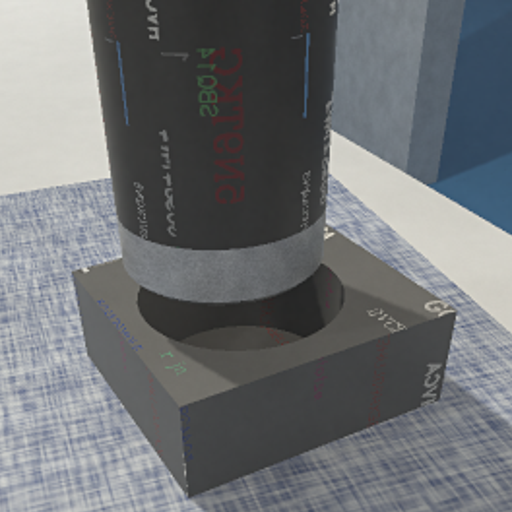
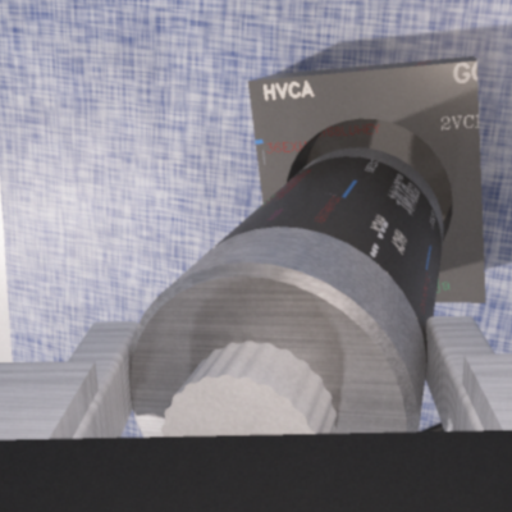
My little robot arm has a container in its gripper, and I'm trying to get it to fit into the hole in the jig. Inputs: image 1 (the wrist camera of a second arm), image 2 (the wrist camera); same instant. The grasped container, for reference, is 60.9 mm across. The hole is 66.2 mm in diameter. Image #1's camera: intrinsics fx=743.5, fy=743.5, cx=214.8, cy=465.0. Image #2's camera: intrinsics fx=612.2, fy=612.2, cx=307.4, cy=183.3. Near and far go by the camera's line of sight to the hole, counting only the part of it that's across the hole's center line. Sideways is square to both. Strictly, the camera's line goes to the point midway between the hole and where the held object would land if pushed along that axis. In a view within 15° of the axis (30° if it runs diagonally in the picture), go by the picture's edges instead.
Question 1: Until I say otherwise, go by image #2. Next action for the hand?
Shift the container 2.6 mm left and 4.8 mm closer to the camera. Then slide it straight in.
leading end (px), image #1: x=223, y=257
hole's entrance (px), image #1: x=240, y=292
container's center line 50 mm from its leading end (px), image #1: x=216, y=79
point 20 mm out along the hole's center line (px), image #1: x=238, y=233
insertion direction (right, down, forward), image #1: [0.04, 0.74, 0.68]
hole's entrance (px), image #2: x=366, y=202
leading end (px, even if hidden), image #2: x=360, y=226
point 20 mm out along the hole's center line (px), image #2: x=357, y=217
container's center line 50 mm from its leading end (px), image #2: x=332, y=279
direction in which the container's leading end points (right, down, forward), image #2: [0.25, -0.25, 0.94]
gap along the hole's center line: 13.6 mm
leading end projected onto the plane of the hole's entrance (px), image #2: x=366, y=215
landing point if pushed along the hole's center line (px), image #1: x=224, y=296
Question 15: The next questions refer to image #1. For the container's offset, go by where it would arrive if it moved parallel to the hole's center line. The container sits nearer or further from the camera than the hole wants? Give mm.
Nearer, 2.2 mm.
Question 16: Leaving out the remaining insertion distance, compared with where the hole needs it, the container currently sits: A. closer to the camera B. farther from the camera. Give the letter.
A
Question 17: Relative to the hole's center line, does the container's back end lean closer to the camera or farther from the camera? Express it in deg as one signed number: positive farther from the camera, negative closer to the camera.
0.0
